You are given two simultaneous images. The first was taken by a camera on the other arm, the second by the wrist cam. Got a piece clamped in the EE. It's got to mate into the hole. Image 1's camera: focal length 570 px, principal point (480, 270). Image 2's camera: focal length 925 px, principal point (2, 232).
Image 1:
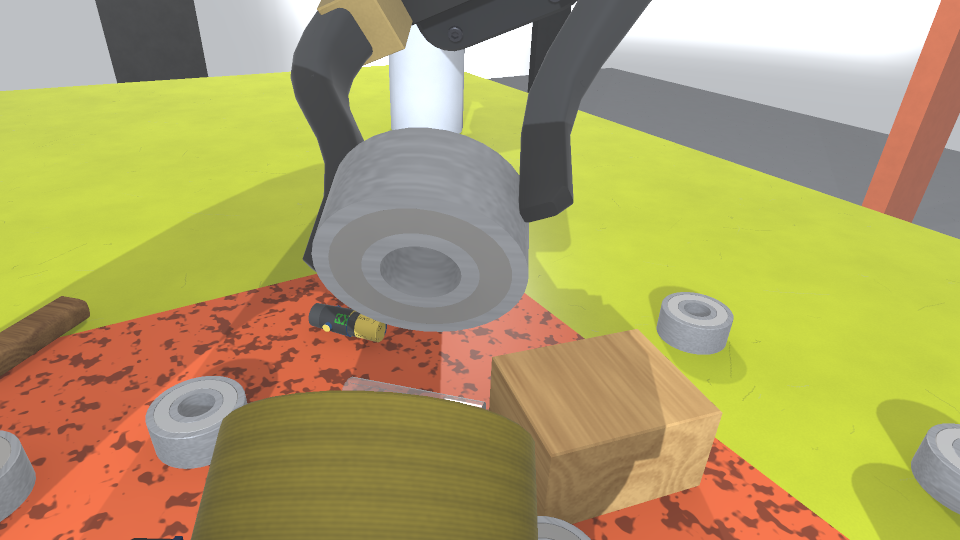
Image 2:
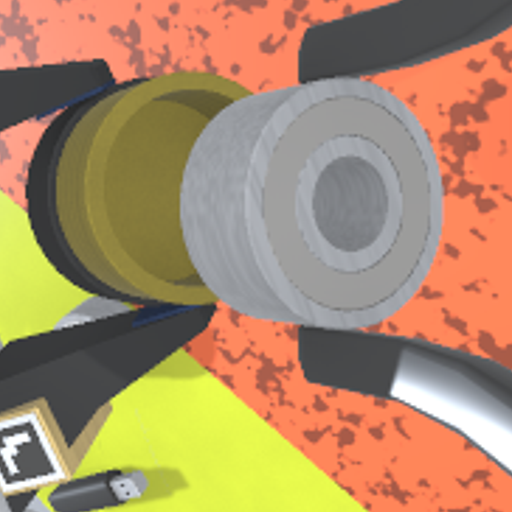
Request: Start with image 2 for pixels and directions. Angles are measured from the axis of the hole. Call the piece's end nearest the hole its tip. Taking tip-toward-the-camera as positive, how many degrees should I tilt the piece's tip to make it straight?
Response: -7 degrees

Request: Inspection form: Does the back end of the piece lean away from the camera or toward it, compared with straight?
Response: The back end leans 7° away from the camera.

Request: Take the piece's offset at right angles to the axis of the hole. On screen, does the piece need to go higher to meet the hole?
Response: Yes

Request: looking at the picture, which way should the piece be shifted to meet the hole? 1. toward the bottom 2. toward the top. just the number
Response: 2

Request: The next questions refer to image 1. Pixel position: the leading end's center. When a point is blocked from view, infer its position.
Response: (420, 273)

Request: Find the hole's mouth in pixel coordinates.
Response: (382, 442)

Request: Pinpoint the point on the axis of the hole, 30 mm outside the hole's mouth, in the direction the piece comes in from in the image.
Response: (402, 257)

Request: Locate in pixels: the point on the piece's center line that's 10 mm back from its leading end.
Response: (428, 226)

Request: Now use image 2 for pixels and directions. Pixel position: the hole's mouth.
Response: (196, 188)

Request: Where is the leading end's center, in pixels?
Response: (277, 206)

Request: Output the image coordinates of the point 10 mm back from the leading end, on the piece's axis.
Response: (325, 204)

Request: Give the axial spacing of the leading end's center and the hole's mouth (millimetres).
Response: 25.9 mm

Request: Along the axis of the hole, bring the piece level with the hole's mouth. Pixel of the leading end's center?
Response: (195, 209)

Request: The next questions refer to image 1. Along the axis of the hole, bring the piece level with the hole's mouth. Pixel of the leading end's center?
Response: (406, 439)

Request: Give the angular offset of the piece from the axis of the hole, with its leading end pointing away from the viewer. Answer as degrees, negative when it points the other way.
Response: -6
